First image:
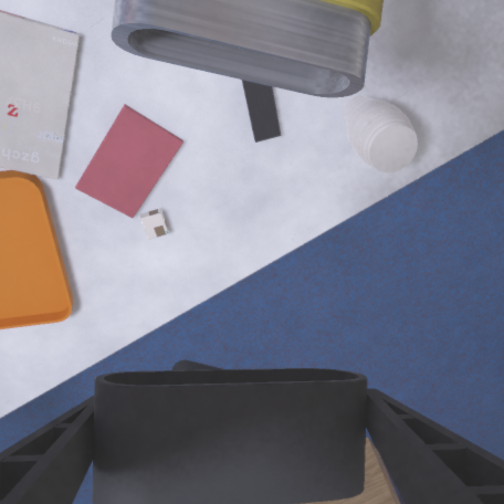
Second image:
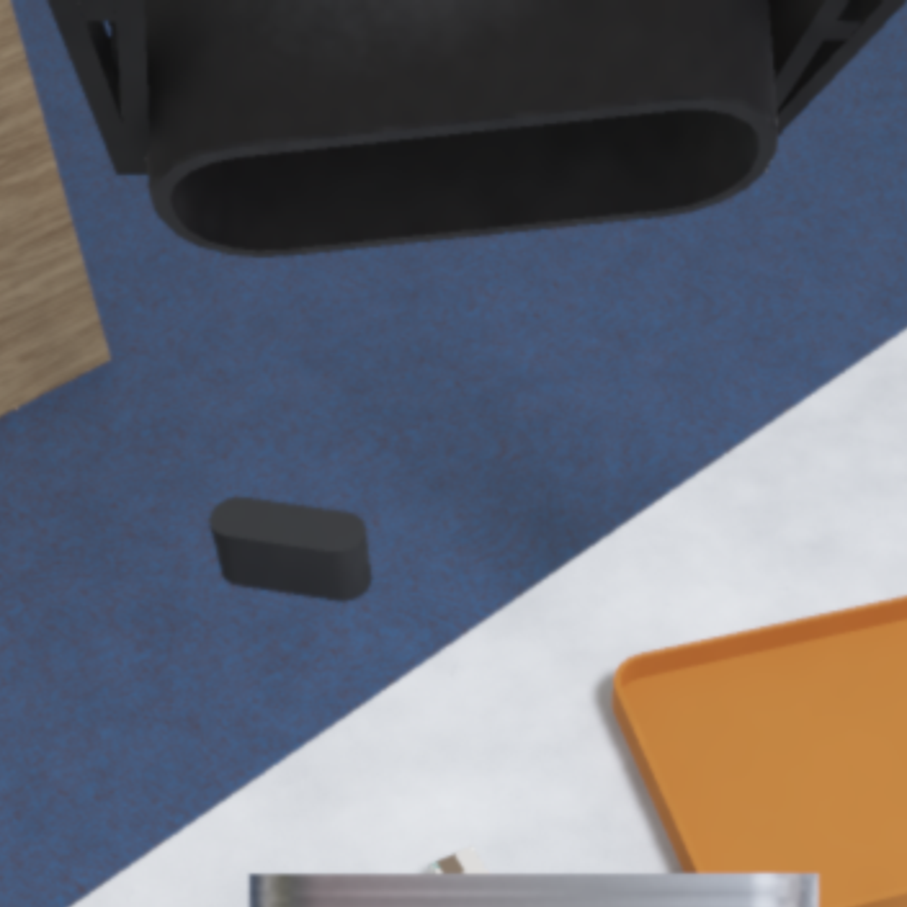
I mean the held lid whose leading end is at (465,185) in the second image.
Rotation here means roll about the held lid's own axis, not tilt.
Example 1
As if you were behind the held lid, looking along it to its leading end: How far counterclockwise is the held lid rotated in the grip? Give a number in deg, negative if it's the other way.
-17
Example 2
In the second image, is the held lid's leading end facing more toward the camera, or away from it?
toward
